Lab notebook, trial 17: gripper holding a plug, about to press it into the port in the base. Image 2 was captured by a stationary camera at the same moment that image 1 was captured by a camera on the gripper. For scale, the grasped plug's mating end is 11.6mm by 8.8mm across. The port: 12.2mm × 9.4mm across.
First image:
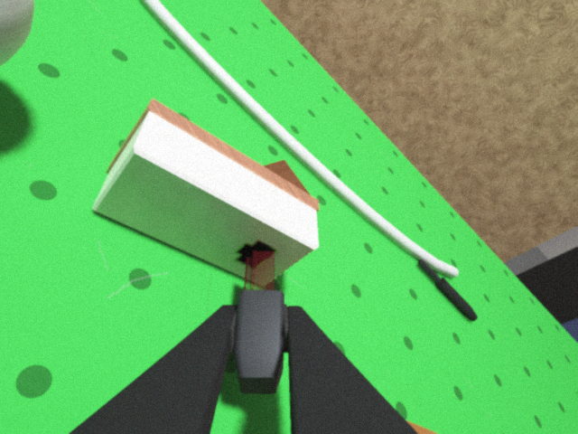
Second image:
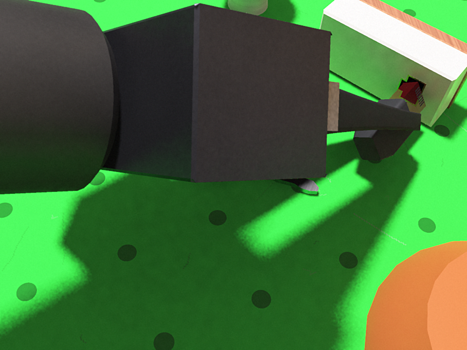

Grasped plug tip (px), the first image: (264, 262)
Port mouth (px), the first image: (256, 255)
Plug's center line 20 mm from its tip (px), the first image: (261, 318)
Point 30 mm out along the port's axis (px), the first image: (250, 342)
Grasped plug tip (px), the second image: (415, 94)
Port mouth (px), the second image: (412, 90)
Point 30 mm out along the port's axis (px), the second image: (375, 131)
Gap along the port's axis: 3 mm
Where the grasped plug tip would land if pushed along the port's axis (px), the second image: (417, 90)
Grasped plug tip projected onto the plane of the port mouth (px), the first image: (264, 255)
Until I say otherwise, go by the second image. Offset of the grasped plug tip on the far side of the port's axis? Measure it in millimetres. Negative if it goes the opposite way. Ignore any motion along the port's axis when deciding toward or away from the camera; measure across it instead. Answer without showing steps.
-2
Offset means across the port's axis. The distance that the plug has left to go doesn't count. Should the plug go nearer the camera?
No
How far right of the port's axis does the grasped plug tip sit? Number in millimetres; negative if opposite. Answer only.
2
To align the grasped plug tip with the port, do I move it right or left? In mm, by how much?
2 mm left
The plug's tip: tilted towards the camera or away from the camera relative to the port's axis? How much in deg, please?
0.0°
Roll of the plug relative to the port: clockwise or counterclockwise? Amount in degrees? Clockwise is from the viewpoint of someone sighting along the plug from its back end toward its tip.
37.7° counterclockwise
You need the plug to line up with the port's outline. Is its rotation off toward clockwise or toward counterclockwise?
It's off toward counterclockwise.
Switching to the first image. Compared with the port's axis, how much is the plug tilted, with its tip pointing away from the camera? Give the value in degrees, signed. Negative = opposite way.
0.0
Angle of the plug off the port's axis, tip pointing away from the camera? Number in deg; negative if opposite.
0.0
